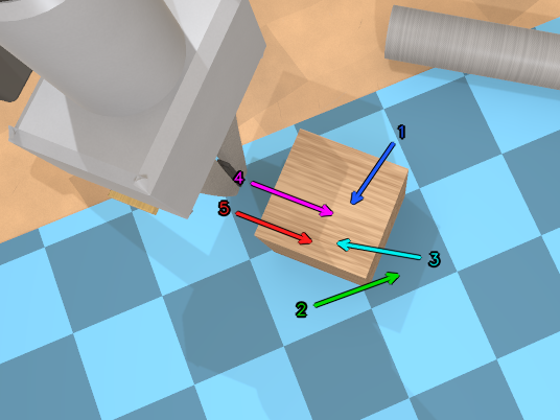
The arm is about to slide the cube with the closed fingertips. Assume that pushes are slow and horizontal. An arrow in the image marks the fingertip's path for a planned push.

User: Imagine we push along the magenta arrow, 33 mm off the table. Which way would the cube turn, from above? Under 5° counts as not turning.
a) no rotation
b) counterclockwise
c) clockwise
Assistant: a
